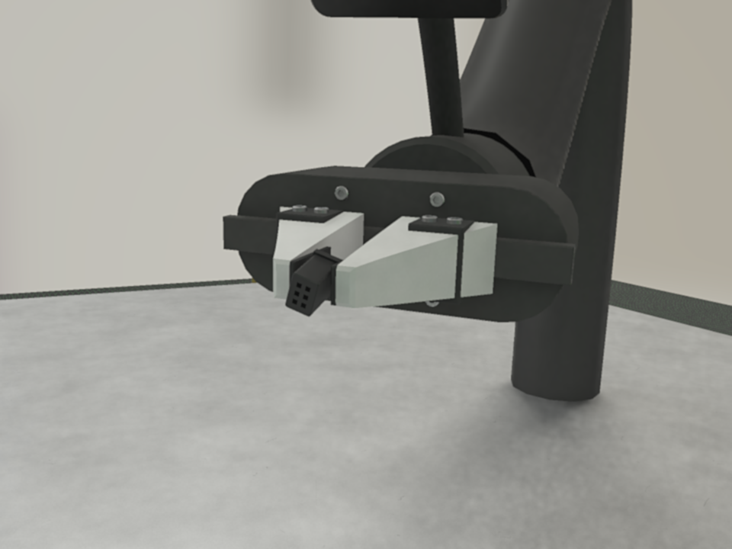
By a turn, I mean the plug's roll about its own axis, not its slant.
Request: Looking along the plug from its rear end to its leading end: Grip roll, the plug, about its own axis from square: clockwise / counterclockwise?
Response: Counterclockwise
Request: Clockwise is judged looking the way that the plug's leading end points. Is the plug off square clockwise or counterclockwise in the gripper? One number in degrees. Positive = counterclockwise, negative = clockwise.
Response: 18
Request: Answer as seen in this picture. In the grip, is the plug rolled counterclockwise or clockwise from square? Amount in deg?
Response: Clockwise, 18 degrees
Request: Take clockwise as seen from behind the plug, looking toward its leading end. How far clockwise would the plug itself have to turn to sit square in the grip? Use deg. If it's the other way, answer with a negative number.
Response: 18
